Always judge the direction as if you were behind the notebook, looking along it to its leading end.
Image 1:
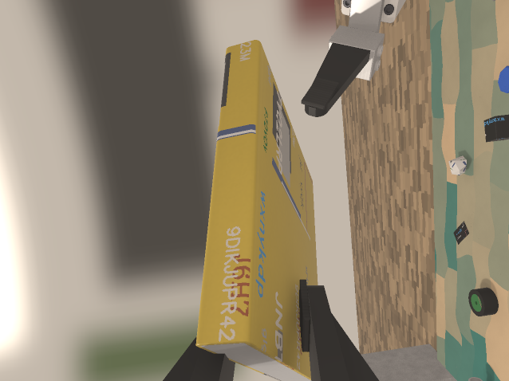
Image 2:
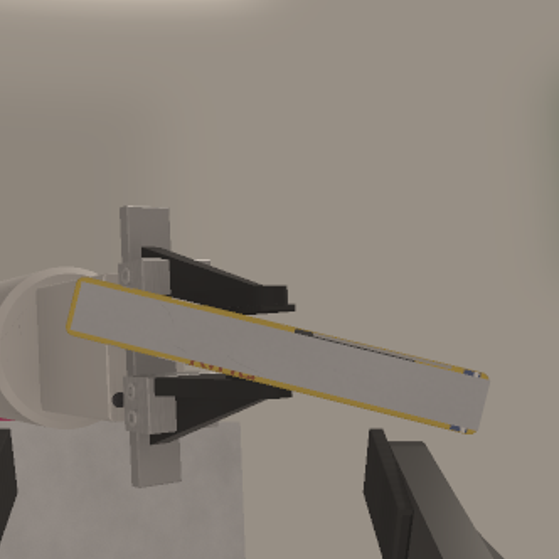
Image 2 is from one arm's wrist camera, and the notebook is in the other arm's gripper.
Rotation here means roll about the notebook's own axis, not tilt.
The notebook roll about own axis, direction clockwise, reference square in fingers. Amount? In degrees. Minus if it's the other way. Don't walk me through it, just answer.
-16
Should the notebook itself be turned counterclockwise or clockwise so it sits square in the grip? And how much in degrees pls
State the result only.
16° clockwise
